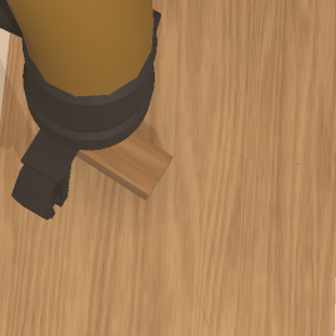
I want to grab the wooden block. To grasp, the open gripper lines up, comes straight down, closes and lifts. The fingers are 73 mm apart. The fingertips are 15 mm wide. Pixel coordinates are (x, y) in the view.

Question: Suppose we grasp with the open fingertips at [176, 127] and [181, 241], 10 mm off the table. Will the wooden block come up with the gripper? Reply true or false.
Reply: false
